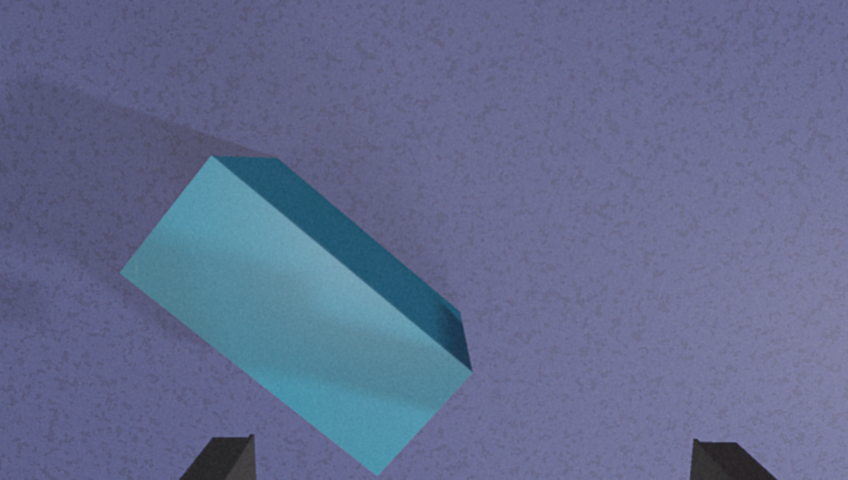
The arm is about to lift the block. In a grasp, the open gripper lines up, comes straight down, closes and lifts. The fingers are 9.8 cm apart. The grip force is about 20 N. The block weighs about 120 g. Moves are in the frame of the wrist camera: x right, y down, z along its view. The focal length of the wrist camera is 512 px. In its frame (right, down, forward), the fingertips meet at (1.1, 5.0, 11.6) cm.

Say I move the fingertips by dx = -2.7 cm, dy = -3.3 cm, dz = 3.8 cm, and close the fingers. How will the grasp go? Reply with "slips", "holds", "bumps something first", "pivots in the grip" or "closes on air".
holds
